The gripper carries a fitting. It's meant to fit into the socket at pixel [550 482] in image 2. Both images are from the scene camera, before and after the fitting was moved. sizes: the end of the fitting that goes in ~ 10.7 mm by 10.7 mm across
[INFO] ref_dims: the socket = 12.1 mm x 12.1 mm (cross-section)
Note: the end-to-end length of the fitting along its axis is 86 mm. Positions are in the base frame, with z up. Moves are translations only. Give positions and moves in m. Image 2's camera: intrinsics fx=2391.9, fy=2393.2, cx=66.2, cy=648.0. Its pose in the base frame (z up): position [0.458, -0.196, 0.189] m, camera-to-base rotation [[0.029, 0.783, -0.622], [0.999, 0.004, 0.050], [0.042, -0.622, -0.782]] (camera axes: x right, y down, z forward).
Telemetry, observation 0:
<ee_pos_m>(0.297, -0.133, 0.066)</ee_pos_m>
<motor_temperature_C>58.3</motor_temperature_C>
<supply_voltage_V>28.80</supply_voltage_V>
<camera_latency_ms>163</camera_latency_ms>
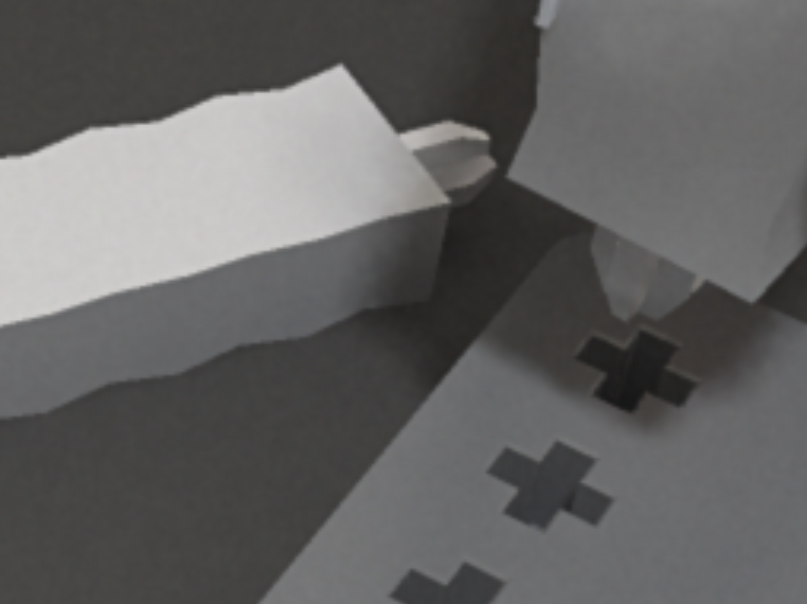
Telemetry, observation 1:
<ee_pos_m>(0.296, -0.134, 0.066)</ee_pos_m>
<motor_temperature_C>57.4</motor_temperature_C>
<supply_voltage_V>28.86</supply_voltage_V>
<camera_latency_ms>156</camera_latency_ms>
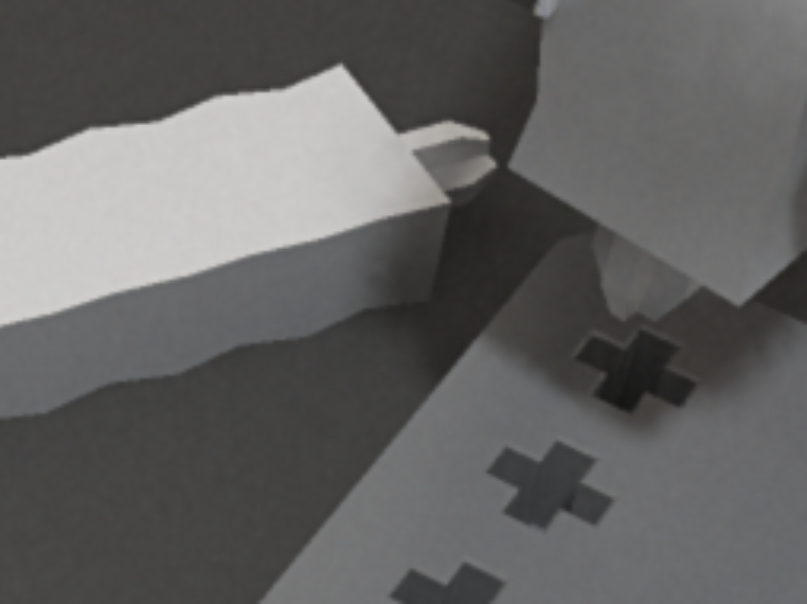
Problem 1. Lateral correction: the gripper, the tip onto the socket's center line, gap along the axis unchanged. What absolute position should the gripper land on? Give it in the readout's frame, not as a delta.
(0.304, -0.140, 0.066)
